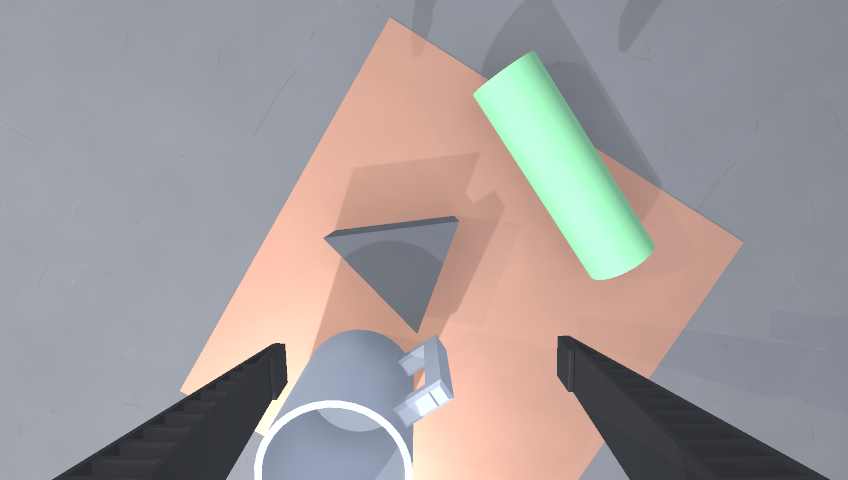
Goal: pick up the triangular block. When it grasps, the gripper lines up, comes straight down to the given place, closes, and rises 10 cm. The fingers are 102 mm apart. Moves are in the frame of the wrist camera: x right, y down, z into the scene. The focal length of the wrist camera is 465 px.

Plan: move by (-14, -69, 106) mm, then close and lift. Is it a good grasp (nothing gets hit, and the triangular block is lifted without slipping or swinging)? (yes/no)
no
